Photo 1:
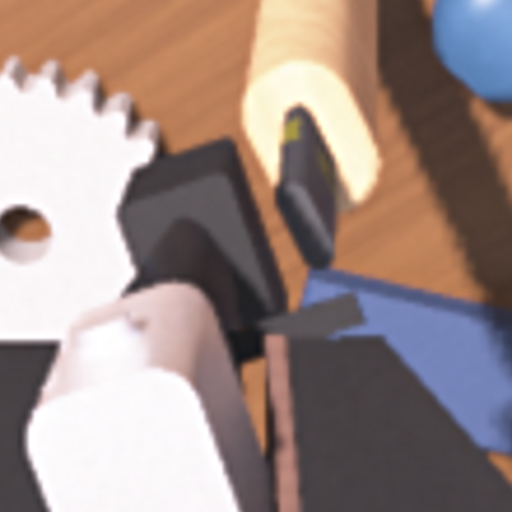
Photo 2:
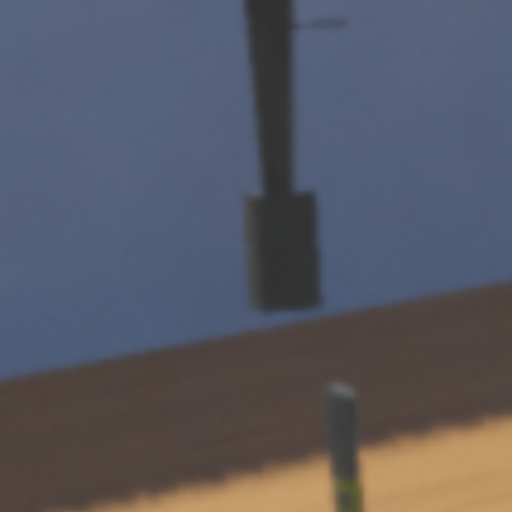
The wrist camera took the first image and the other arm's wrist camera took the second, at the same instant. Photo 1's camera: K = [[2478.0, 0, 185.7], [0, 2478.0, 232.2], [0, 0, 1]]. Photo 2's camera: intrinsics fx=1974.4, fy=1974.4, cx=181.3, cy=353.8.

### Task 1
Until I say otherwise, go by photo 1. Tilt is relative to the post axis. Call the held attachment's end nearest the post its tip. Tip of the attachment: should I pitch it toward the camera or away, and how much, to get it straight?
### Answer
Toward, 8°

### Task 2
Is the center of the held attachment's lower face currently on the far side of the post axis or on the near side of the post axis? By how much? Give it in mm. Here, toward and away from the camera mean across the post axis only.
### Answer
Near side, 2.4 mm

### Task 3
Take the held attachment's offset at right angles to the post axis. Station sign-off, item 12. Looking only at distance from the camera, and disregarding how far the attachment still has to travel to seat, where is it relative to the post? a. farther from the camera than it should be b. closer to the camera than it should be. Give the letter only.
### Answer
b

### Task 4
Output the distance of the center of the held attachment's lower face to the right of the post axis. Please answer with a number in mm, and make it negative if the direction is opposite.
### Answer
-6.6

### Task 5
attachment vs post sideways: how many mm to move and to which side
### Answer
6.6 mm, right

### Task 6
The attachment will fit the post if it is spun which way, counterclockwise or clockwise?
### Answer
counterclockwise

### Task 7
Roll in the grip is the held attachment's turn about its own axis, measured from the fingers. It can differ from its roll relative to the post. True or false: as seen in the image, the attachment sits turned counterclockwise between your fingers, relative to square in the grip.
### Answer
True
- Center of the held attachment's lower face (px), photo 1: (209, 233)
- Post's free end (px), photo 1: (304, 227)
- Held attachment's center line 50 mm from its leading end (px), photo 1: (170, 440)
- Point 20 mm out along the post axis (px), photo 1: (297, 328)
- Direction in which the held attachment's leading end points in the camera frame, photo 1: [0.05, -0.20, 0.98]
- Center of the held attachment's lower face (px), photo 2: (284, 307)
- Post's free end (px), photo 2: (338, 391)
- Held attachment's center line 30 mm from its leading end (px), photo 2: (272, 70)
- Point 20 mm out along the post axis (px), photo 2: (323, 235)
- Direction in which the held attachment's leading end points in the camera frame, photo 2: [0.06, 0.99, 0.10]
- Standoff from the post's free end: 10.5 mm
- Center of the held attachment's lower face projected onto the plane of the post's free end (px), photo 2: (292, 387)
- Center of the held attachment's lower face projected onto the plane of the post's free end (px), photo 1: (218, 185)
